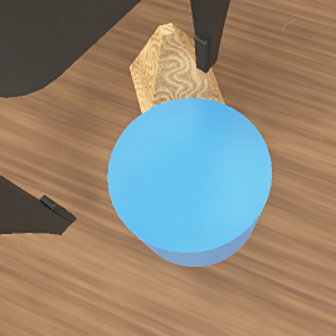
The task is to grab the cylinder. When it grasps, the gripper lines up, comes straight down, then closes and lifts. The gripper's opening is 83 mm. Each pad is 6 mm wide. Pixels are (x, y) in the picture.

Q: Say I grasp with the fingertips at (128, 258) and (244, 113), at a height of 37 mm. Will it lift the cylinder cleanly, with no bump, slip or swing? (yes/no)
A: yes
